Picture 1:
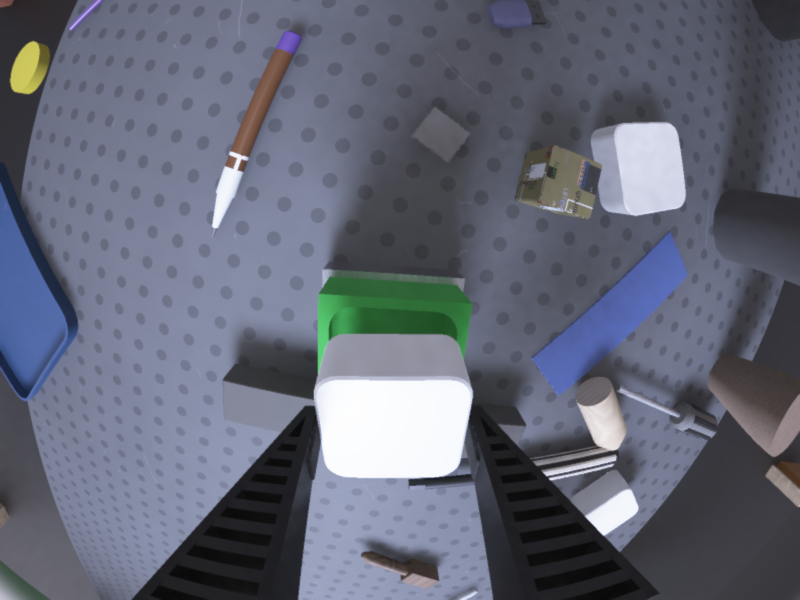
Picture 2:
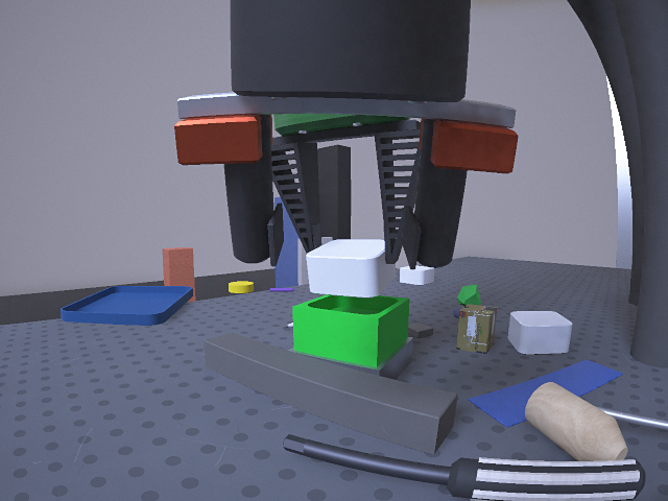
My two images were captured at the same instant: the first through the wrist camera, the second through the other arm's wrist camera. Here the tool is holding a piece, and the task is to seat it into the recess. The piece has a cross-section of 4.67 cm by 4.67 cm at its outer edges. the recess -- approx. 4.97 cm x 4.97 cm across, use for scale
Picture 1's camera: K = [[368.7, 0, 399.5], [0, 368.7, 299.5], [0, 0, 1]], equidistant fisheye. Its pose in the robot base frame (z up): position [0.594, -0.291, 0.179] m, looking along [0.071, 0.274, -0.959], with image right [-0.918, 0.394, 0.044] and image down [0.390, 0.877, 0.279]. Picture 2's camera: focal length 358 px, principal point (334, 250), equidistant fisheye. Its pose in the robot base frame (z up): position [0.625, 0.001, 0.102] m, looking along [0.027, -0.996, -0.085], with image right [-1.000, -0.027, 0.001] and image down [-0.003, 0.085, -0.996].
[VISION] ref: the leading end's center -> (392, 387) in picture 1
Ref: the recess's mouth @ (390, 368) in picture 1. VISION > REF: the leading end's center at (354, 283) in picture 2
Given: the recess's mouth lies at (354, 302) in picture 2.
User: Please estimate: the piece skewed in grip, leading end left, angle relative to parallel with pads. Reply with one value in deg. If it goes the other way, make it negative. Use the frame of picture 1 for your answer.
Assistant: 0

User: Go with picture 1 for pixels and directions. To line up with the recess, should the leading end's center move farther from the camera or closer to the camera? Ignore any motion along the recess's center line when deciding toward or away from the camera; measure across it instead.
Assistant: Closer

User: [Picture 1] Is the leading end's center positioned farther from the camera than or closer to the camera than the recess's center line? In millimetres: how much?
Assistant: Farther, 1 mm

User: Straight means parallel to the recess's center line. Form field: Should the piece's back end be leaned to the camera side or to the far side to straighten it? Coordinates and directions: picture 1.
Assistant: The back end should be leaned 10° to the camera side.

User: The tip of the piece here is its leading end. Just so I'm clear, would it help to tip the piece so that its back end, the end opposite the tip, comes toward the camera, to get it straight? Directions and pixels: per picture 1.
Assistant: Yes

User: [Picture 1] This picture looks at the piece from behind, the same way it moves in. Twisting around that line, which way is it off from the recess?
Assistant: Counterclockwise.

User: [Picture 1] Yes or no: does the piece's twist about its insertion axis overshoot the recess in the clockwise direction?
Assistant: No

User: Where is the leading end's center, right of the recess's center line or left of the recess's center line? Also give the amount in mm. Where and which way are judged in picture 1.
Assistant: 0 mm

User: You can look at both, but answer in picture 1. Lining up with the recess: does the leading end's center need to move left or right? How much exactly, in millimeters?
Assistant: 0 mm

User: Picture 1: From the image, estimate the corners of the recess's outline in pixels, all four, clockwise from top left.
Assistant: (329, 305), (460, 313), (444, 421), (328, 416)

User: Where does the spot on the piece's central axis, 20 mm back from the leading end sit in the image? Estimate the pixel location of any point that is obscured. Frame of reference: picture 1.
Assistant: (392, 426)

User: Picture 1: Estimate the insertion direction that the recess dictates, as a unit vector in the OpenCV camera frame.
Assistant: [-0.04, -0.28, 0.96]

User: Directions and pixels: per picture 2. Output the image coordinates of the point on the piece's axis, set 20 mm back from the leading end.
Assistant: (352, 254)

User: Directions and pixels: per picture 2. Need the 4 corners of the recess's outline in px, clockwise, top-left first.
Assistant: (301, 305), (339, 292), (402, 299), (374, 316)

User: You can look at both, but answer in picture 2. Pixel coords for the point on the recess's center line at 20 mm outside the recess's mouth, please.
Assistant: (354, 272)

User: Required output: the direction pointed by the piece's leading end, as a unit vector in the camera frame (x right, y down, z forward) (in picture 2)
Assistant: [0.08, 0.97, 0.23]

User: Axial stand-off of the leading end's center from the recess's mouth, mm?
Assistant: 13 mm

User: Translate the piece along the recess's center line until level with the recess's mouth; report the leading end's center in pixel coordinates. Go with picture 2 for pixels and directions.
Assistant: (354, 303)

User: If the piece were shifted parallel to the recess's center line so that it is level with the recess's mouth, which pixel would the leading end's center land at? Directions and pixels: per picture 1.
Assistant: (391, 371)
